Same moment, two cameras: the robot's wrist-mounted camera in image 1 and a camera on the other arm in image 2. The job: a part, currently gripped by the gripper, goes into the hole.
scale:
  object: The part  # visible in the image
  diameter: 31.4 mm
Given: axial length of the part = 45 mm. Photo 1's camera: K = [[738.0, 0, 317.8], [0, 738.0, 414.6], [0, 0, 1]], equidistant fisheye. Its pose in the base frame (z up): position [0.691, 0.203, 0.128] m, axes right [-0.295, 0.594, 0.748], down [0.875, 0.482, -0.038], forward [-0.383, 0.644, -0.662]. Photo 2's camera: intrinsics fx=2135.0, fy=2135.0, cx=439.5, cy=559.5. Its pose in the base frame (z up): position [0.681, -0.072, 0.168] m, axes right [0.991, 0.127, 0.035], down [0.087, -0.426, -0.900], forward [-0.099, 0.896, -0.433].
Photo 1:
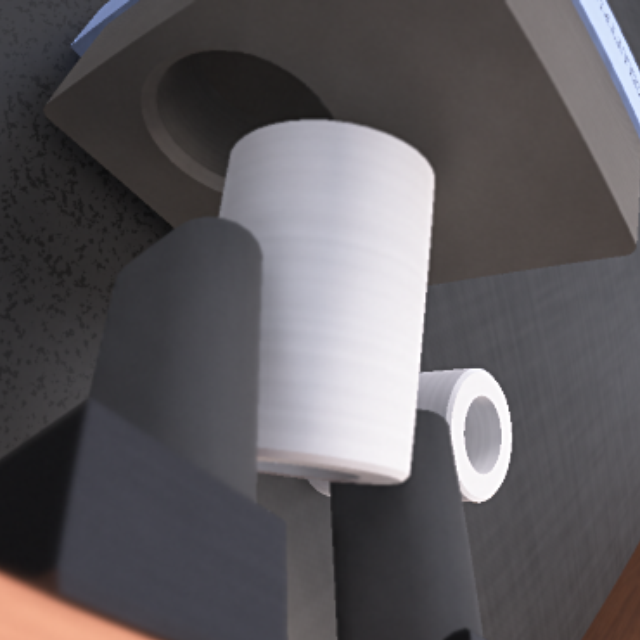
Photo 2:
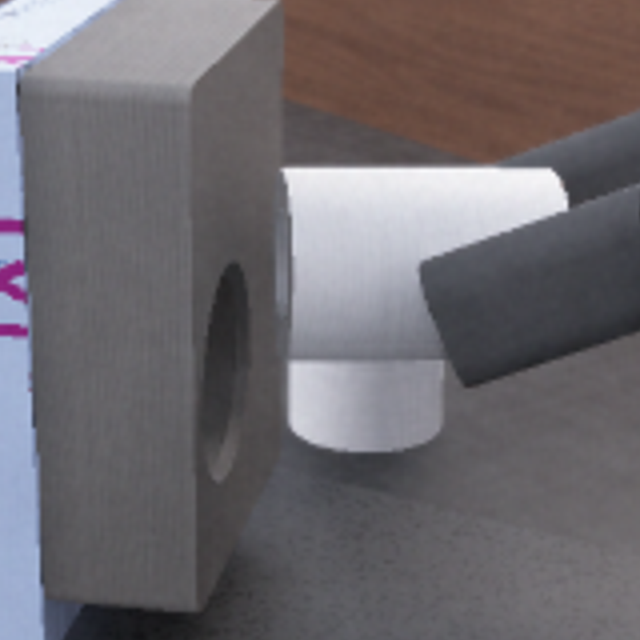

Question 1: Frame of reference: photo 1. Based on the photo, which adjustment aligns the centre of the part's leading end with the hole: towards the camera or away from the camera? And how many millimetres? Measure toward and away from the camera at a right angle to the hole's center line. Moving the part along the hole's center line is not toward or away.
Away, 8.2 mm

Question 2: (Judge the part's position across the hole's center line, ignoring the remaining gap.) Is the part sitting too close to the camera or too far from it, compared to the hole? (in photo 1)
Too close
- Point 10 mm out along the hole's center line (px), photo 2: (288, 376)

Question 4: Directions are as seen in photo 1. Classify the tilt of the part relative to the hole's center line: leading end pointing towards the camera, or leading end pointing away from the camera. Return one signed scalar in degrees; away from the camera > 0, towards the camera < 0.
-11

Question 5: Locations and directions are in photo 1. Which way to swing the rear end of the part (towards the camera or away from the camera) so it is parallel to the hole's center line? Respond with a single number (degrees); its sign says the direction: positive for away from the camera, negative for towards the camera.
-11
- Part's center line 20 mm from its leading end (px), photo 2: (402, 265)
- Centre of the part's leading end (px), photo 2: (281, 265)
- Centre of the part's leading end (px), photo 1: (331, 174)
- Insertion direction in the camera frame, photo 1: [0.29, -0.88, 0.38]
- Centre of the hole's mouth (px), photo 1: (238, 132)
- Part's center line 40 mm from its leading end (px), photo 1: (299, 433)

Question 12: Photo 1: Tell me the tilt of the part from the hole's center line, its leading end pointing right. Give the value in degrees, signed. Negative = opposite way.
-14
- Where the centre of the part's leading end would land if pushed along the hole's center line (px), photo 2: (238, 262)
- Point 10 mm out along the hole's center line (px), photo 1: (216, 174)
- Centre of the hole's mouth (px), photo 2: (227, 372)
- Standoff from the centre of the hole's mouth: 7.0 mm
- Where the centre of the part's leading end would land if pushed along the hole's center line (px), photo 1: (344, 143)

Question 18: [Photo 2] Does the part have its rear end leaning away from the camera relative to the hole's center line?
Yes

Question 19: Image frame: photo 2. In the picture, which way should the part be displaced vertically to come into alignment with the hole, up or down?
Down

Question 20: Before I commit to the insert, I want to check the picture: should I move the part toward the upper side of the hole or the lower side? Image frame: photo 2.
Move it toward the lower side in the picture.
